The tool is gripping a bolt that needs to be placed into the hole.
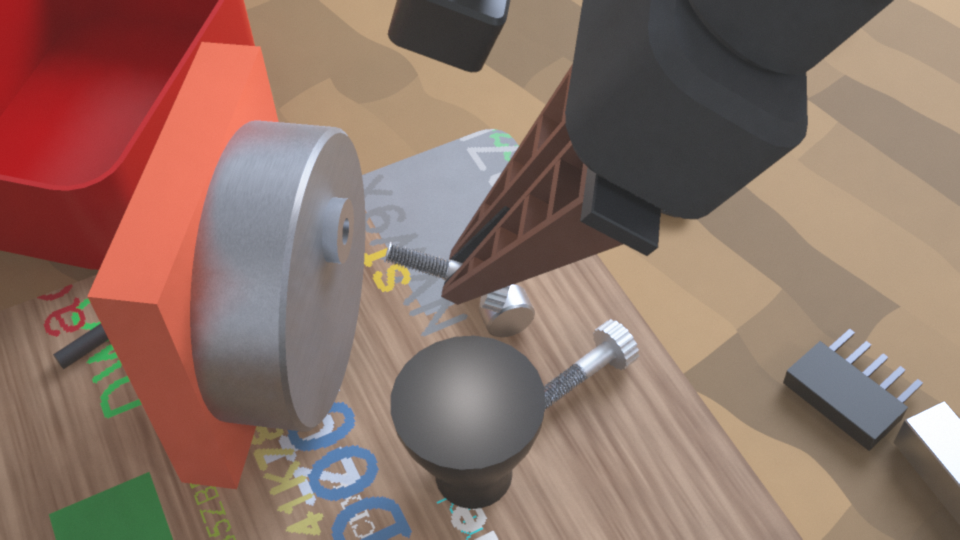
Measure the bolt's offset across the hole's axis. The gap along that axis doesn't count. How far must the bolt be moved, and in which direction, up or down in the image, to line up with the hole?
6 mm up

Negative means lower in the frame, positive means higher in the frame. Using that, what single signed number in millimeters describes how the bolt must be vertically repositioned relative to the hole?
+6 mm

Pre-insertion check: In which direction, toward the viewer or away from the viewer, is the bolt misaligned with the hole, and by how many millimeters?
Away from the viewer, 6 mm

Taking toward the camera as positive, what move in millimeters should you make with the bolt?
6 mm

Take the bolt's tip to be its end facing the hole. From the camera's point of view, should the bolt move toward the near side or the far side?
Toward the near side.

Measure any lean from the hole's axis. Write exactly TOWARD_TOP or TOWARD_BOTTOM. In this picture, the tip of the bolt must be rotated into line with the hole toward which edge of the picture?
TOWARD_BOTTOM

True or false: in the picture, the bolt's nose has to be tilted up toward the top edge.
False

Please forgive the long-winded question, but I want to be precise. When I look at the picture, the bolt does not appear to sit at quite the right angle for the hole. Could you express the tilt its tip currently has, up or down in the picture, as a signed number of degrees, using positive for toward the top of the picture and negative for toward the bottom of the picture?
+11°

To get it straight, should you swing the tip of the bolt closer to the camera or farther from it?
farther
